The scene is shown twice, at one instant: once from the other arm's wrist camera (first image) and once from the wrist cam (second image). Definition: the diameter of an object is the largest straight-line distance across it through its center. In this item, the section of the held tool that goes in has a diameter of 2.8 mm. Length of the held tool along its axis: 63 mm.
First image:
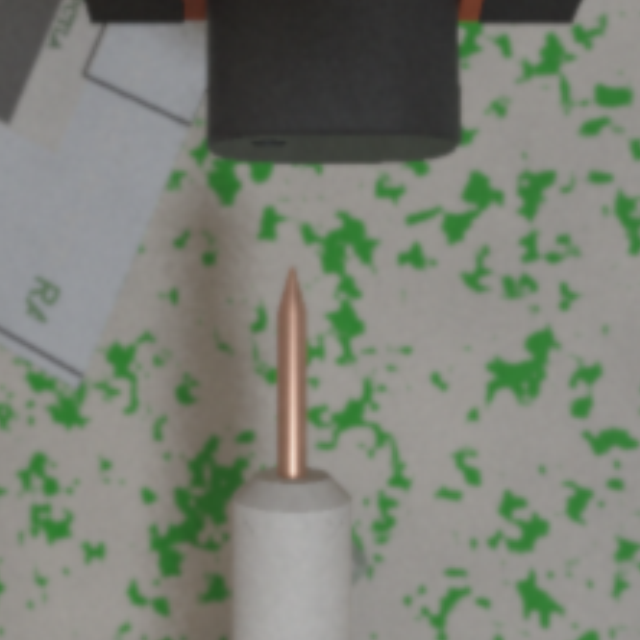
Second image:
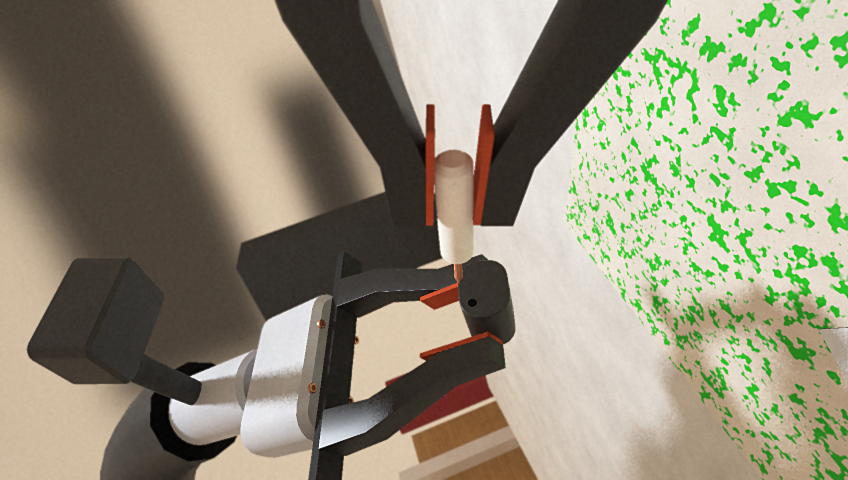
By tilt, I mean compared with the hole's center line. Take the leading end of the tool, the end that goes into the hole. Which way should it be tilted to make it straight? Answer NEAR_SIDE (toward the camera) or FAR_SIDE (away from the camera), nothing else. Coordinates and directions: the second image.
NEAR_SIDE

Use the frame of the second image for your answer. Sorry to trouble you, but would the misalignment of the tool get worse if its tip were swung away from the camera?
Yes

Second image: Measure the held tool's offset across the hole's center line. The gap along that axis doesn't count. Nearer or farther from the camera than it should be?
farther

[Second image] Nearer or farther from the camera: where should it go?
nearer

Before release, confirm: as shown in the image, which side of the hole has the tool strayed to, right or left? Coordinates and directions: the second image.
Left

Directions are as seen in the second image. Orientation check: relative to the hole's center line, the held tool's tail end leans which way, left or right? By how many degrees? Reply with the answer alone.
8.3° right

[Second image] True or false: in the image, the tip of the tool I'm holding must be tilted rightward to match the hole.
True
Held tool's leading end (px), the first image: [292, 266]
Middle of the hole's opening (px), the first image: [269, 143]
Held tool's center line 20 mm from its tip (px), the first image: [292, 485]
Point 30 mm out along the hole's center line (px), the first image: [270, 464]
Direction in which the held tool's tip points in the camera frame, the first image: [0.00, -1.00, 0.08]
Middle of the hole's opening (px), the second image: [472, 302]
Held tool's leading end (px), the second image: [458, 283]
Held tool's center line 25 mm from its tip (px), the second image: [456, 243]
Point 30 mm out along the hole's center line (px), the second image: [458, 260]
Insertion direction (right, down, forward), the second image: [0.23, 0.58, 0.78]
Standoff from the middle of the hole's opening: 12.1 mm
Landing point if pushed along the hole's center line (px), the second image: [464, 298]
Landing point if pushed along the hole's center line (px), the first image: [291, 138]

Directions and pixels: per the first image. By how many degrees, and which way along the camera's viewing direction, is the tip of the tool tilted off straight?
8.6° toward the camera
